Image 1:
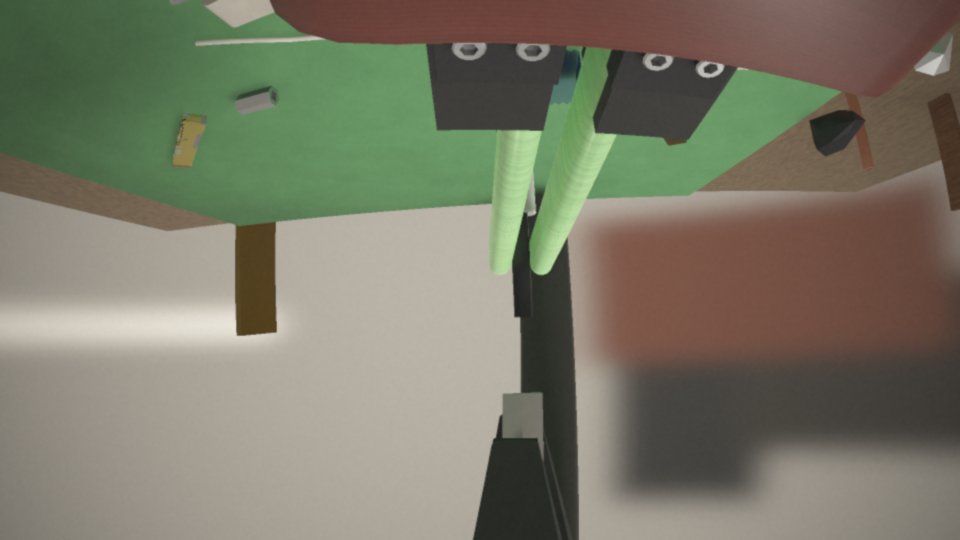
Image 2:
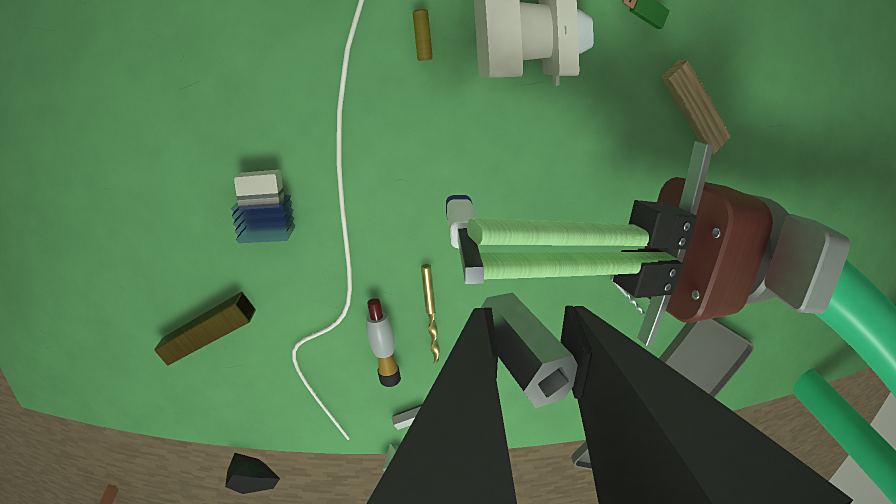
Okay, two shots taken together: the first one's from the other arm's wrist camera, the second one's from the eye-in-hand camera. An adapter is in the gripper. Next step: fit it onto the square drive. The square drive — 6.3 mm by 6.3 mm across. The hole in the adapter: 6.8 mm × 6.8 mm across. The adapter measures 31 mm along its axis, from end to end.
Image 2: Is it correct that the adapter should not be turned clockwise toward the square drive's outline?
No
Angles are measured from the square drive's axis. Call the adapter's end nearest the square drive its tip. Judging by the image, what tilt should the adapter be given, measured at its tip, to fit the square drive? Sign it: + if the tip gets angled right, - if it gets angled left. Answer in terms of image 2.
15.6°
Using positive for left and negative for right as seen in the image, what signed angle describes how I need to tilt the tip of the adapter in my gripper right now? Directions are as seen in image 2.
-15.6°
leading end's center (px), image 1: (522, 393)
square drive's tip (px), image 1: (523, 316)
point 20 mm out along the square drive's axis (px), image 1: (525, 372)
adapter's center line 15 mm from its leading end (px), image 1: (523, 435)
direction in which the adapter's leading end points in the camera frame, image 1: [0.00, -0.95, 0.31]
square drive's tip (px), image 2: (474, 275)
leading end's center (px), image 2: (498, 315)
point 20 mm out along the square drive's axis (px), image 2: (481, 306)
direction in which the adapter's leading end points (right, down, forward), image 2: [-0.33, -0.39, 0.86]
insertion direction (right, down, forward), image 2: [-0.05, -0.41, 0.91]
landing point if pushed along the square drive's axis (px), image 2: (486, 272)
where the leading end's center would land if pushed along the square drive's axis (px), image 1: (520, 317)
